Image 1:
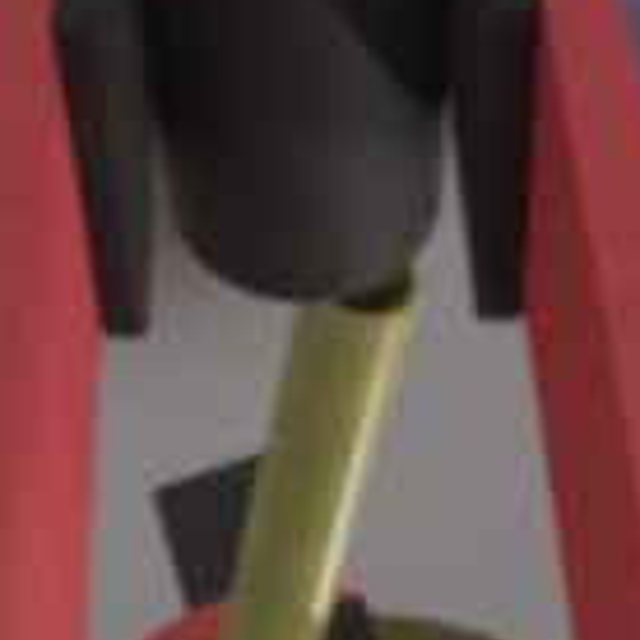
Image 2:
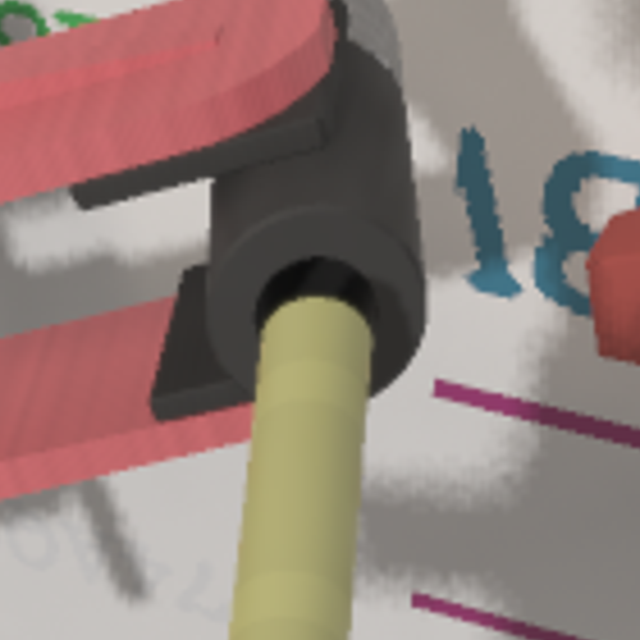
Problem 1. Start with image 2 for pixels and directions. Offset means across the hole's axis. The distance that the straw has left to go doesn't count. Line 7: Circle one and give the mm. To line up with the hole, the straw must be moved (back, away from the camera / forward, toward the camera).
Back, away from the camera, 3.5 mm
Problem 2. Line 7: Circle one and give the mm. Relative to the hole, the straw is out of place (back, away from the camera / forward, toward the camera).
Forward, toward the camera, 3.5 mm
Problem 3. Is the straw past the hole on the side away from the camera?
No
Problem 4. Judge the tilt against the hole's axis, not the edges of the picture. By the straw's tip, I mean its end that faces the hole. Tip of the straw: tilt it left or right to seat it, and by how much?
Left by 5°
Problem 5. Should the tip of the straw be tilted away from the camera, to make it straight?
Yes
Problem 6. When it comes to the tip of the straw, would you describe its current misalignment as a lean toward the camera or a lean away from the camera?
Toward
